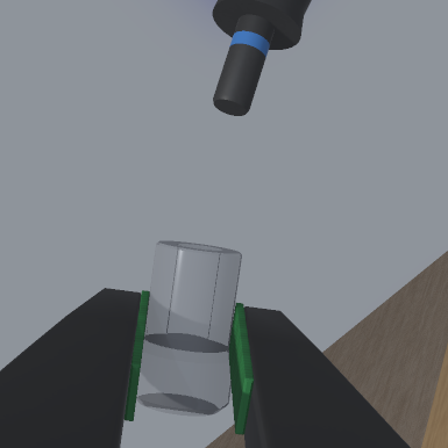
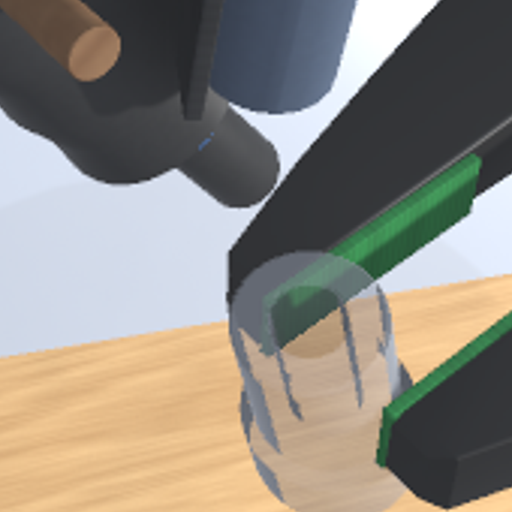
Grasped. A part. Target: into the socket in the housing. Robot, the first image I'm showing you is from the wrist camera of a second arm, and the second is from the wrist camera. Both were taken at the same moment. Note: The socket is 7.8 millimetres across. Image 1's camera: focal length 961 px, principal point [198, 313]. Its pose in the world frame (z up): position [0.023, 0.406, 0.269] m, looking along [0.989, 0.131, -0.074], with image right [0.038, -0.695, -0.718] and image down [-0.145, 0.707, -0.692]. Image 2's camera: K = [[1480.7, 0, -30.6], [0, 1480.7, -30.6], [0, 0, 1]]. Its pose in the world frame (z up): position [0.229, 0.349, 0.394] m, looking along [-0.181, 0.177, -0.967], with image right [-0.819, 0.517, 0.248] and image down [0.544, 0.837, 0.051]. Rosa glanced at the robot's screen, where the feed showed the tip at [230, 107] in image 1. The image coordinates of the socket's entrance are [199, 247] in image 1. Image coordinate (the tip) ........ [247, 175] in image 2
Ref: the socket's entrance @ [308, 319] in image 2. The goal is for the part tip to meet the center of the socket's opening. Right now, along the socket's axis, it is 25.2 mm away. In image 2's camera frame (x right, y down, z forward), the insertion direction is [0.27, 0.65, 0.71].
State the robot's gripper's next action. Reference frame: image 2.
Tilt the part's back end 22° right, pivoting on its tip. Move the part 2.3 mm right and 1.0 mm towards the camera. Then slide it straight in.
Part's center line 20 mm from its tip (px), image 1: [261, 9]
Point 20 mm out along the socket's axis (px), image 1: [214, 135]
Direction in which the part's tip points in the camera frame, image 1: [-0.29, 0.94, -0.19]
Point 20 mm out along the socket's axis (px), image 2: [283, 211]
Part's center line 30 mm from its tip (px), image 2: [48, 6]
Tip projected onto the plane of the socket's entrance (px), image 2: [282, 315]
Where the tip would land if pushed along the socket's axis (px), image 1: [210, 247]
